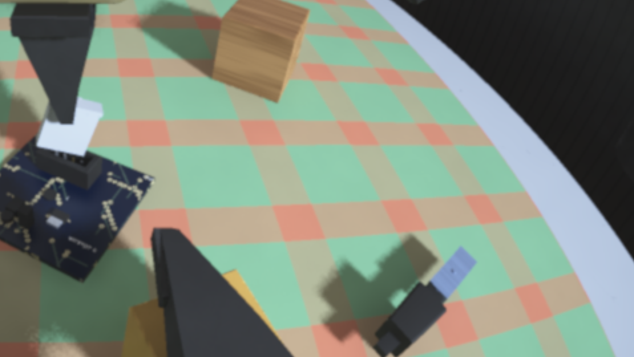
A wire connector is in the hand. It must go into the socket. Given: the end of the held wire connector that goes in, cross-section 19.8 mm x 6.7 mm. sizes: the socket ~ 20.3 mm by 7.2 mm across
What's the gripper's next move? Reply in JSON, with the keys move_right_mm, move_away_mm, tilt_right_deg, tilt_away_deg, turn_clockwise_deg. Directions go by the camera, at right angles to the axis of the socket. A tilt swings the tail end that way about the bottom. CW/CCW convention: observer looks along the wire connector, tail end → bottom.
{"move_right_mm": 3.6, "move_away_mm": -0.7, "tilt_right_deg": -19, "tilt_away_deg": -4, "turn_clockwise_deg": 35}

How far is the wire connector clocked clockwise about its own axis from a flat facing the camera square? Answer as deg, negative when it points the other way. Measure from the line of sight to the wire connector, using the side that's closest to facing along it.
-15

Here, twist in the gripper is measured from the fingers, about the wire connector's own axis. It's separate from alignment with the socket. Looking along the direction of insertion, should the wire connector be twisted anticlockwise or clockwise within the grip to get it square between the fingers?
clockwise

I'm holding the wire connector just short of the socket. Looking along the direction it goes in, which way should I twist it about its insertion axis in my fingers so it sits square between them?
Clockwise

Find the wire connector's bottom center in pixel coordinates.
[59, 146]

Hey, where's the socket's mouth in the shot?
[68, 153]

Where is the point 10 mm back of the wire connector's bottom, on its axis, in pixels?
[67, 127]

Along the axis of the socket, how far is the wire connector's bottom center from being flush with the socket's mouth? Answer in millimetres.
3.4 mm

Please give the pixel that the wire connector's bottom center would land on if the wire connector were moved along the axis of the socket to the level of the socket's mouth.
[60, 152]
